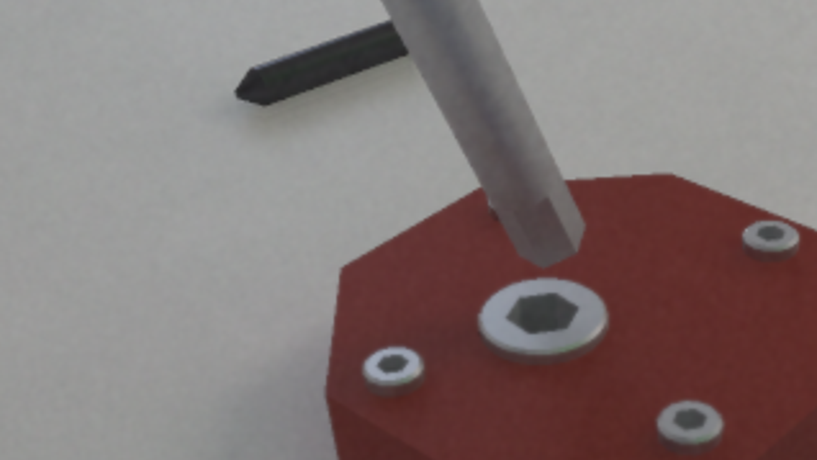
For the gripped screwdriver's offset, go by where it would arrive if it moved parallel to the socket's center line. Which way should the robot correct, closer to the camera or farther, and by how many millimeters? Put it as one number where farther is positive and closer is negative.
-4.2 mm
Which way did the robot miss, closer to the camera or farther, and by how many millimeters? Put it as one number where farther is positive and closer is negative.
+4.2 mm
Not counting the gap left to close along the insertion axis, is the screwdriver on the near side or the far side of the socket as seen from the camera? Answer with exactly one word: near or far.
far
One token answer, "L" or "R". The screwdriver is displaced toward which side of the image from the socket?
R
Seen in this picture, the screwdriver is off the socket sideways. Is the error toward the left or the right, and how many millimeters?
Toward the right, 1.7 mm
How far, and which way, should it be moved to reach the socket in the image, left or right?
1.7 mm left
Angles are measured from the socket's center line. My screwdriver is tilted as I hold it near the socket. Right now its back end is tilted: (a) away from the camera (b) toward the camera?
b
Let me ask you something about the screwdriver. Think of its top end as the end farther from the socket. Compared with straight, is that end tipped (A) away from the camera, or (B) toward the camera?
B
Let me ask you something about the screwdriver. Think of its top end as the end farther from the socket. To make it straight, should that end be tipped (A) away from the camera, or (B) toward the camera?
A
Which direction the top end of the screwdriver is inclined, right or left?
It is inclined to the left.
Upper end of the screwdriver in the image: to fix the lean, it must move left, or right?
right
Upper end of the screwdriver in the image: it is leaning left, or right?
left
